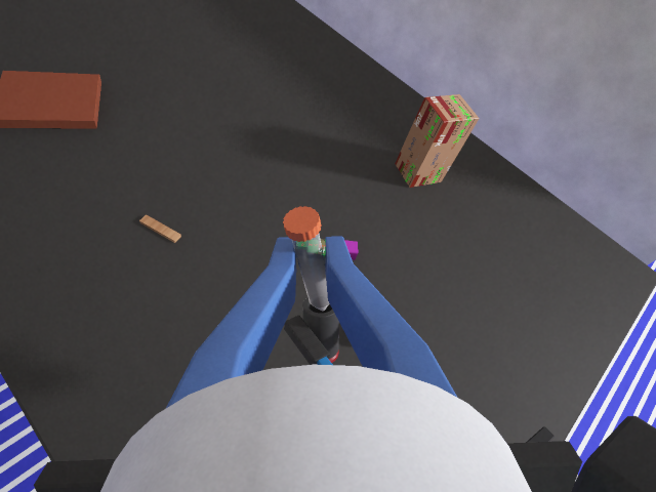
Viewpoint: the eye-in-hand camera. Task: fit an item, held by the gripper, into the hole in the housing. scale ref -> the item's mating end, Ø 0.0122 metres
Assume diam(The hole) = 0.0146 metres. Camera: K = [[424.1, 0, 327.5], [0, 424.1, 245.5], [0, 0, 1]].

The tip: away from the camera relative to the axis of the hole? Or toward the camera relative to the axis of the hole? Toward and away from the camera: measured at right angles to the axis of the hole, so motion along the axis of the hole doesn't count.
toward

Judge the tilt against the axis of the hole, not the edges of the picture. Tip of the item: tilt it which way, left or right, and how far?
7.2° to the left

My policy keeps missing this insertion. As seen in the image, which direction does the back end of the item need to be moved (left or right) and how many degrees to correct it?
Right, 7.2 degrees

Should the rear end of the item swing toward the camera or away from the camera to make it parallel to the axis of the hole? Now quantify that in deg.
19.5 degrees away

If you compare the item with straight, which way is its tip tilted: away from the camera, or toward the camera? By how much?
Away from the camera, 19.5 degrees

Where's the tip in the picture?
[322, 308]

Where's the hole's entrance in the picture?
[321, 304]

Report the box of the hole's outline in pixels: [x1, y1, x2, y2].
[307, 296, 334, 313]

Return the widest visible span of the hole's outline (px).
26

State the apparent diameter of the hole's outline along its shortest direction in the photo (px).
17

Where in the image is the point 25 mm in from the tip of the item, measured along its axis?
[316, 282]

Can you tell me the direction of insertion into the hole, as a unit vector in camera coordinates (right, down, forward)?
[0.00, 0.85, 0.52]

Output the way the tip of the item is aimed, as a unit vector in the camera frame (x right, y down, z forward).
[0.12, 0.63, 0.77]

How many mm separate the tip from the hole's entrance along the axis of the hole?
1.9 mm

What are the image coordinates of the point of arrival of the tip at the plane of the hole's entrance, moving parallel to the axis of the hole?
[322, 311]

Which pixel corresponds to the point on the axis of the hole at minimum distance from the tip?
[321, 301]

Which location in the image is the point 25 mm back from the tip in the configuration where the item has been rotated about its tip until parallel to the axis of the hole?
[322, 270]

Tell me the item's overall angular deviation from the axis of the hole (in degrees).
20.7
